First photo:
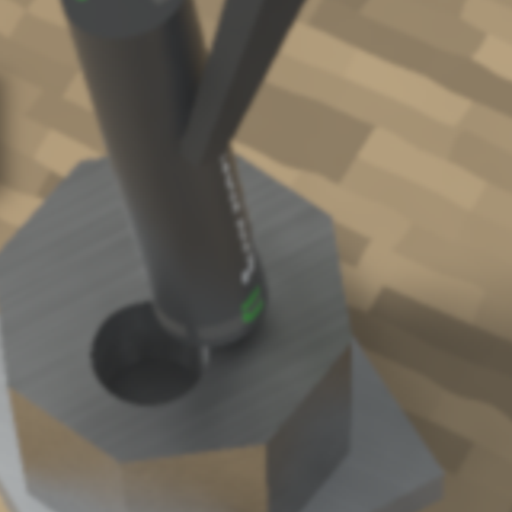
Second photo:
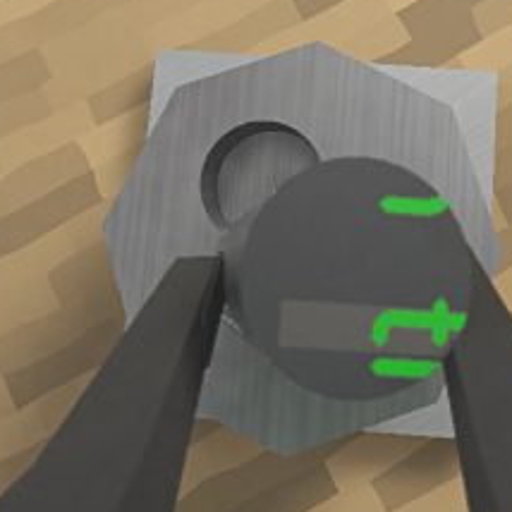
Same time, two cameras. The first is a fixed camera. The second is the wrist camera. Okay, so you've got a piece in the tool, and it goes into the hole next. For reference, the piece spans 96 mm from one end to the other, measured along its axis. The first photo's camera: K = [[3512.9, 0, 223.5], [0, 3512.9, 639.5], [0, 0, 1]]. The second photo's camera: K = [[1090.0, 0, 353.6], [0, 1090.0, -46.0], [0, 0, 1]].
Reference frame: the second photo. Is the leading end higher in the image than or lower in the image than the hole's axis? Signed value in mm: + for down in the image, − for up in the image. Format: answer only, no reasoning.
+16

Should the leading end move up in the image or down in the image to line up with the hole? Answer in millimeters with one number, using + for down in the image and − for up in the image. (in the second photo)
-16

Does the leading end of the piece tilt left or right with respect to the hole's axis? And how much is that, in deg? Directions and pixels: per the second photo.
left, 9°

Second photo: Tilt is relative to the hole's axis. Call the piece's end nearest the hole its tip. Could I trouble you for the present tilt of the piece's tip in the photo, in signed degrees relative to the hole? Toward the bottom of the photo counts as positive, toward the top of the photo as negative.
+3°

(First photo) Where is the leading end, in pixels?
(211, 298)

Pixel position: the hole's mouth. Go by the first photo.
(149, 353)

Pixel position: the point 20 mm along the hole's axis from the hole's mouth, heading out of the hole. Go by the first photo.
(144, 305)

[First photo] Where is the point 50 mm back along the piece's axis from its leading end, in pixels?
(168, 146)

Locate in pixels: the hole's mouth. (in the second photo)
(262, 183)

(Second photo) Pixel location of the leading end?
(270, 275)

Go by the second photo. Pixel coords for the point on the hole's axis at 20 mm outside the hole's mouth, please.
(252, 179)

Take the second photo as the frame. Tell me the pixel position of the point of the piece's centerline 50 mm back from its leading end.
(302, 275)

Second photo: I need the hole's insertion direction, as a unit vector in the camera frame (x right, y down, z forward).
[0.00, 0.24, 0.97]

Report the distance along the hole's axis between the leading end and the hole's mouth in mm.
2 mm

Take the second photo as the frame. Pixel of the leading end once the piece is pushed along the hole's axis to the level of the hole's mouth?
(271, 274)

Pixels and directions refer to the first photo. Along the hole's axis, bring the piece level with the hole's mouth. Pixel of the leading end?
(212, 303)

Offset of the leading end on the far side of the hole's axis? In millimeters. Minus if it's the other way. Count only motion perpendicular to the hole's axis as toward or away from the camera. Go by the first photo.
+10
